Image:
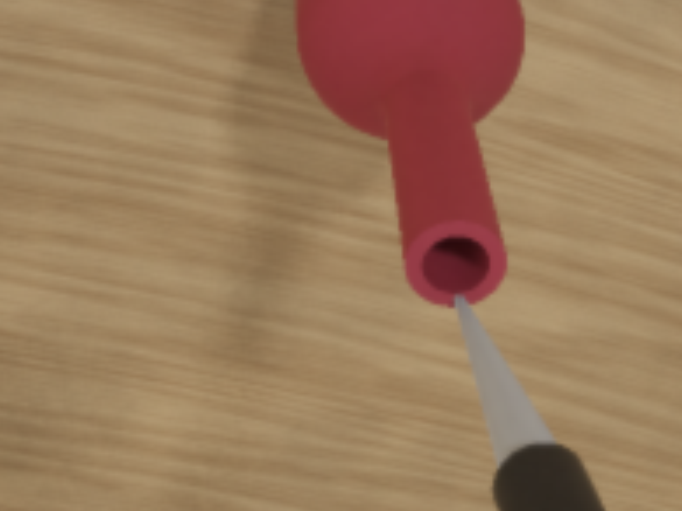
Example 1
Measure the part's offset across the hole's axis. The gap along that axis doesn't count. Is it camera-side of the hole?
No.

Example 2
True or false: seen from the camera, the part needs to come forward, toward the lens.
True

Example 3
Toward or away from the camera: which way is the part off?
Away from the camera

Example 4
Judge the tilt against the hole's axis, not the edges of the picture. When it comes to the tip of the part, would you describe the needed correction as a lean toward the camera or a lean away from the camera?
Toward

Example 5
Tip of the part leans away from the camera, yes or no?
Yes

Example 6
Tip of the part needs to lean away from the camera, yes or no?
No

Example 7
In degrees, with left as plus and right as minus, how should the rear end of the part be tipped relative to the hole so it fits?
+6°

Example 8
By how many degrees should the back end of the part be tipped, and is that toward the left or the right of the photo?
6°, toward the left.
